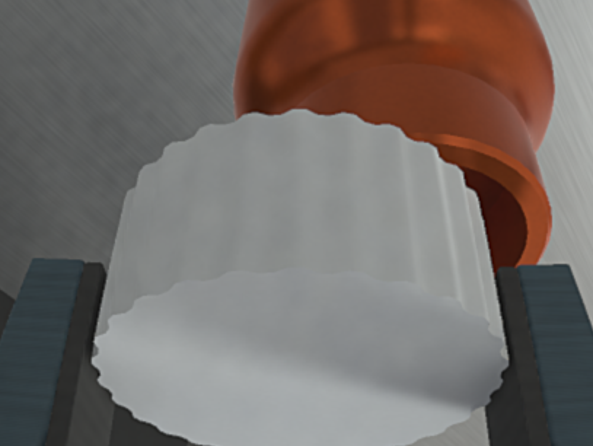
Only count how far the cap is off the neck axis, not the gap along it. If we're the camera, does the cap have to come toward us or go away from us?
away from us
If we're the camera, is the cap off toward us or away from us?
toward us
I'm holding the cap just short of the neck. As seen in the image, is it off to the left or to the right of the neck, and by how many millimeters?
To the left, 12.8 mm
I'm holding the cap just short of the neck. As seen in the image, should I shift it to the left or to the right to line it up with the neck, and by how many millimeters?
To the right, 12.8 mm
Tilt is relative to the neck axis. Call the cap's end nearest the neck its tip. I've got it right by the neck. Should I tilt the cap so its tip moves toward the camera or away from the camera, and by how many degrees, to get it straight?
Tip away from the camera, 2°
